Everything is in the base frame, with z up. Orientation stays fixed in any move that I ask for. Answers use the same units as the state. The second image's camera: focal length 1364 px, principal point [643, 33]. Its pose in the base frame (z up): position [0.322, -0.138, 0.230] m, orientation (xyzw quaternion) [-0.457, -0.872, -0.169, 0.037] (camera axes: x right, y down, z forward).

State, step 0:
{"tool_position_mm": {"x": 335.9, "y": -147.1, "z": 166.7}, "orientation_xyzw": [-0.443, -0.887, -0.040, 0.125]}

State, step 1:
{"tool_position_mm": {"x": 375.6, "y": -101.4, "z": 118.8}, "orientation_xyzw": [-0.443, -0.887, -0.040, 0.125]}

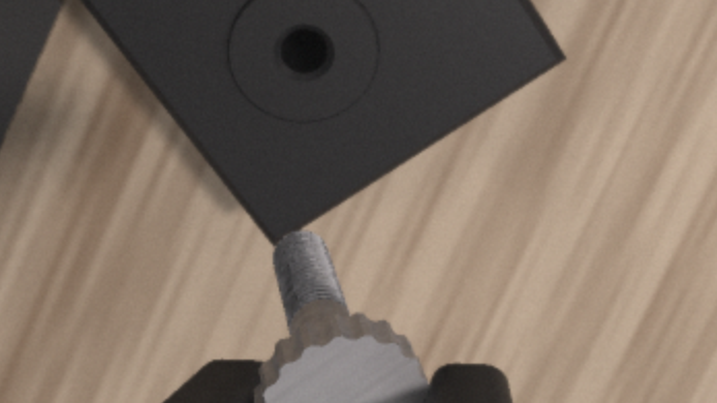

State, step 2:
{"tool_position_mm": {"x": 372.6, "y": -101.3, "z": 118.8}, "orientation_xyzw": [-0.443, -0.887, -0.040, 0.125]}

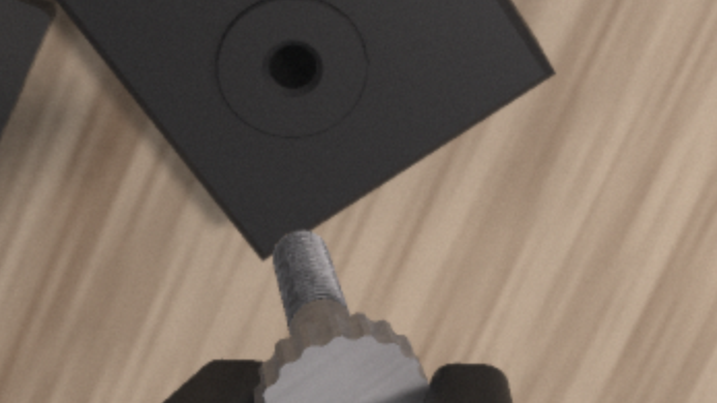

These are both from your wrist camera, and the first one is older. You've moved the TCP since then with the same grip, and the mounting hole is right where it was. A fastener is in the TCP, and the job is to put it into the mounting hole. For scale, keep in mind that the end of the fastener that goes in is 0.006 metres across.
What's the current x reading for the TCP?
372.6 mm

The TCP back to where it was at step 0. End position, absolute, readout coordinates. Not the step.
{"x": 335.9, "y": -147.1, "z": 166.7}
